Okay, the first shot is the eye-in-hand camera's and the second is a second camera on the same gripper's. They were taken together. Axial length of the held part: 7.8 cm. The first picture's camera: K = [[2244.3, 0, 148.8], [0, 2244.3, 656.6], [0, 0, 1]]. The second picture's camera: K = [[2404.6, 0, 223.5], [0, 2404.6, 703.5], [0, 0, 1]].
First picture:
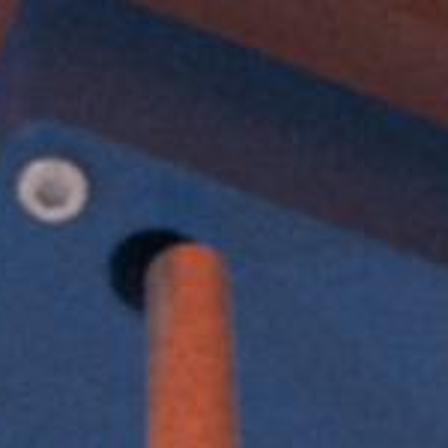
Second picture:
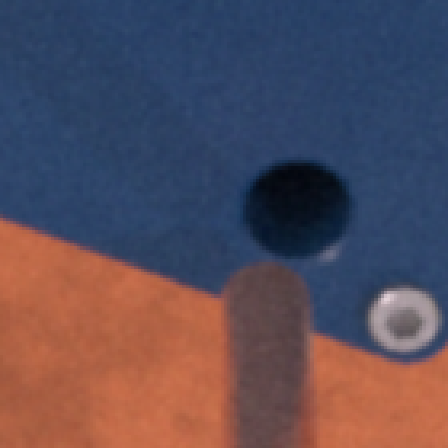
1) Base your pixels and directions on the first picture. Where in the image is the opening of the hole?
(157, 275)
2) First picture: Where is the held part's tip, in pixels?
(188, 276)
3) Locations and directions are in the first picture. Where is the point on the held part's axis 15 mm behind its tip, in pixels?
(190, 362)
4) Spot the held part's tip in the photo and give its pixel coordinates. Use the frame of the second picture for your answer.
(265, 296)
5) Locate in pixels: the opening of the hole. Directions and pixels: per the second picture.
(297, 214)
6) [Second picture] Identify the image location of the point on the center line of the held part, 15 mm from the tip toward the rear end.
(268, 388)
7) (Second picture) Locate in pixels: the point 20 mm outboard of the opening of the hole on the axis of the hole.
(303, 331)
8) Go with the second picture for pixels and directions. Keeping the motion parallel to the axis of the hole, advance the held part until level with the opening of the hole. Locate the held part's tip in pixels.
(264, 255)
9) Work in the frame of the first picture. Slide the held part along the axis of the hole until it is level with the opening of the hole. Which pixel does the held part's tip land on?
(187, 238)
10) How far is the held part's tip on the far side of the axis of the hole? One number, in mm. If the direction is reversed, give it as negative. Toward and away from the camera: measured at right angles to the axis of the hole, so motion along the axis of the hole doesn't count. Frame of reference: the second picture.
3.8
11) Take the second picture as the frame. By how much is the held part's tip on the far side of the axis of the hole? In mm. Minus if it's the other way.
3.8
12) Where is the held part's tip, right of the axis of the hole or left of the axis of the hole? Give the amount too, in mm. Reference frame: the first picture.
2.9 mm right
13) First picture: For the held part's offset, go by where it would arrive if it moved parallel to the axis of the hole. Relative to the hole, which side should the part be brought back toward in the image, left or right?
Left
